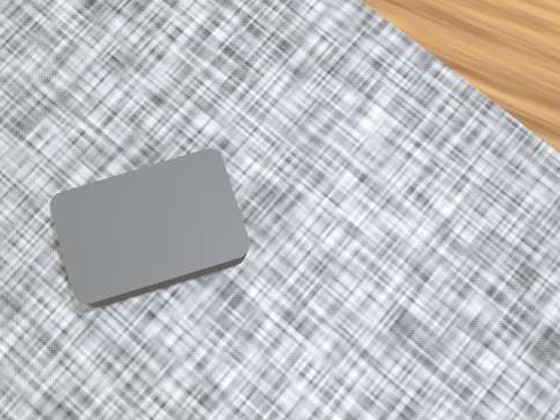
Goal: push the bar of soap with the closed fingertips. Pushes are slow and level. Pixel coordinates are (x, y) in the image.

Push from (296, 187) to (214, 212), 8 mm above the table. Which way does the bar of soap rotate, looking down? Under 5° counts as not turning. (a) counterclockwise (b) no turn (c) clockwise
b
